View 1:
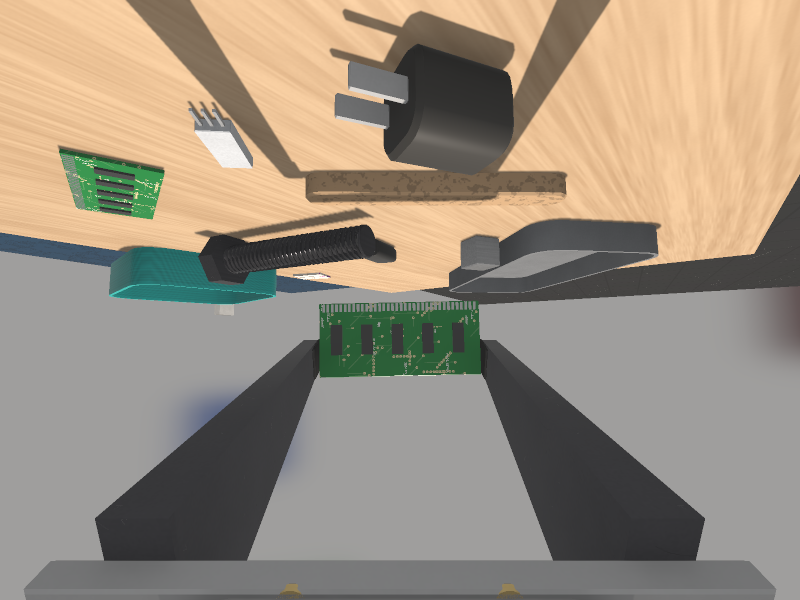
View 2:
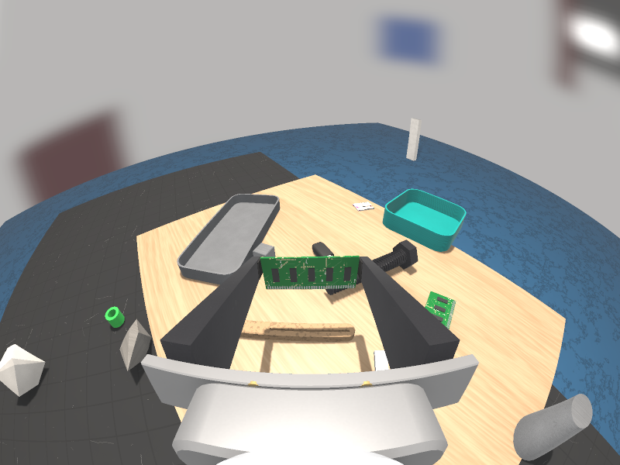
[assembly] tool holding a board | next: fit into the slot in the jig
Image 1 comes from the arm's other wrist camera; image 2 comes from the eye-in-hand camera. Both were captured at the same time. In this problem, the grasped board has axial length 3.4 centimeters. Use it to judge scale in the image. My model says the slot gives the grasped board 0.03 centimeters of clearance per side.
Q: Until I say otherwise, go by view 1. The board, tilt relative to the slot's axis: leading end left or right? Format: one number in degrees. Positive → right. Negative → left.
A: -1
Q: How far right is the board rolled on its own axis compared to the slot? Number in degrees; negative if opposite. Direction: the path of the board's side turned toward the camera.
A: -2
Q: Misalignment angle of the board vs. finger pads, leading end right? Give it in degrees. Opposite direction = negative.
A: -1
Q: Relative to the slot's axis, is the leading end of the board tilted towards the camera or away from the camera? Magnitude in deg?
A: towards, 1°
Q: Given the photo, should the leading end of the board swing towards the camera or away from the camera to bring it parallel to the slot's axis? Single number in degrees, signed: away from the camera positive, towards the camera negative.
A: 1
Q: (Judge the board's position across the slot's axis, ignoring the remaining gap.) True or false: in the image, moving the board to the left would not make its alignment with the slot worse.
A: False
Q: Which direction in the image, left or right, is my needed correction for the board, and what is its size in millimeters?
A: Right, 1.5 mm
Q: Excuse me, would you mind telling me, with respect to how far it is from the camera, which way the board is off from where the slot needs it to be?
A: Too far from the camera
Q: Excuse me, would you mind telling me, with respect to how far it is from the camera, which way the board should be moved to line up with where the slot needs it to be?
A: Nearer the camera
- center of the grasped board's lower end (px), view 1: (398,302)
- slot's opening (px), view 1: (401,199)
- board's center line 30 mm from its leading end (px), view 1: (400,367)
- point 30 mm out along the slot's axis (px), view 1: (401,265)
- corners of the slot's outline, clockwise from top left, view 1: (319,198), (482,198), (481,200), (320,200)
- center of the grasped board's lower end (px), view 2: (310,288)
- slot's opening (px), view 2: (309,330)
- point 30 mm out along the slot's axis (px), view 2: (309,311)
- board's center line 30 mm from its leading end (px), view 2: (309,261)
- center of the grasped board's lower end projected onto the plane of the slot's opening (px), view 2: (311,319)
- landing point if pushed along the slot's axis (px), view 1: (397,208)
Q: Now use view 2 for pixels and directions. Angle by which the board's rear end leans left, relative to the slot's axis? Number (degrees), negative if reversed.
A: 1
